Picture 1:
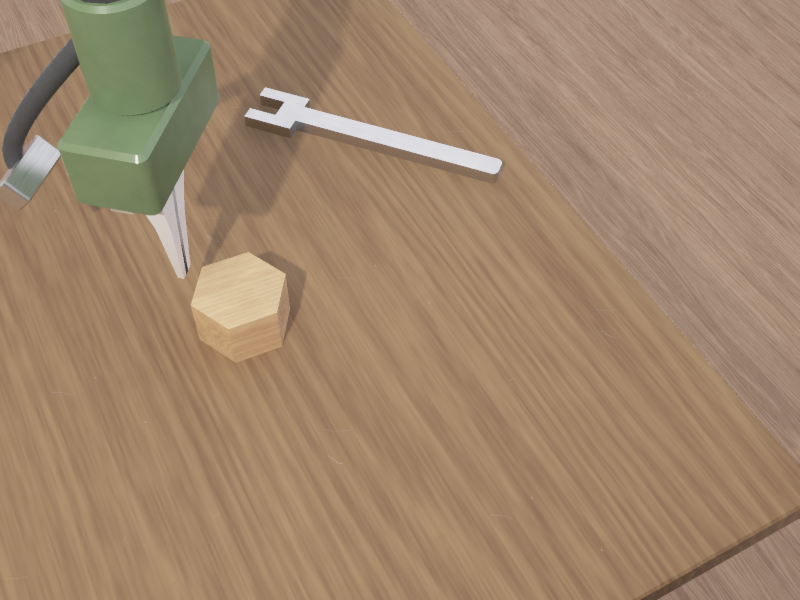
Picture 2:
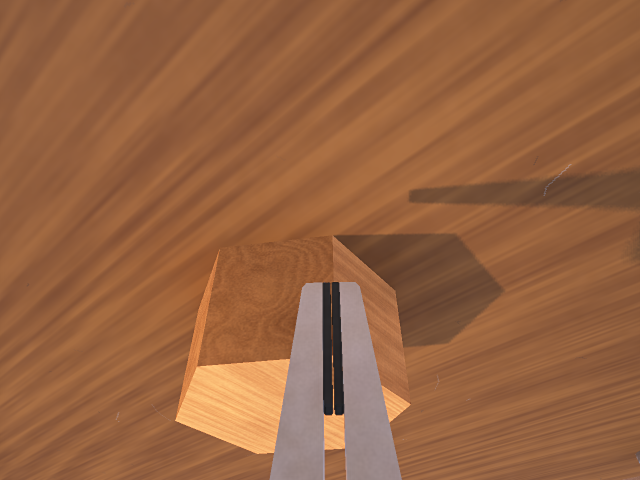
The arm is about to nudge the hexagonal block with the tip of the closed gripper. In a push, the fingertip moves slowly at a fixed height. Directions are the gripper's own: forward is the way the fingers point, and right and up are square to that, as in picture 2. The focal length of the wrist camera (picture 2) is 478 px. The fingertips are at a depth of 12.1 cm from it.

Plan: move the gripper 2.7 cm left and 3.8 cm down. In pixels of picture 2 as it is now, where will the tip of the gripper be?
(245, 363)

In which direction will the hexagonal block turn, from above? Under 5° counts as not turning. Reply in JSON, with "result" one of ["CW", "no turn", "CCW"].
{"result": "CCW"}
